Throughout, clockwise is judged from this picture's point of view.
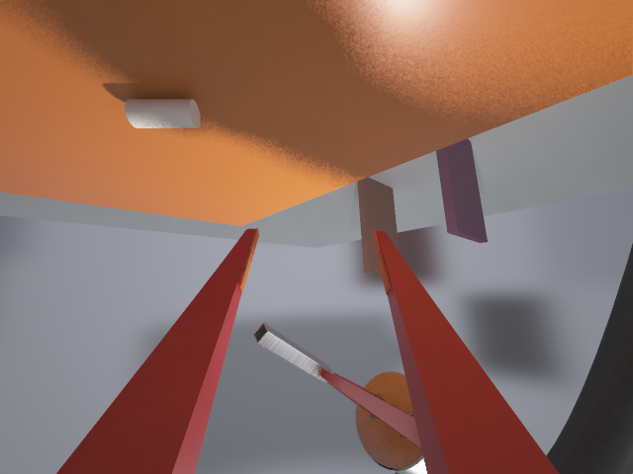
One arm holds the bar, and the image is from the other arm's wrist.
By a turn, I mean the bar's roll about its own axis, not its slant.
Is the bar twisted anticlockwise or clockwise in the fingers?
Clockwise
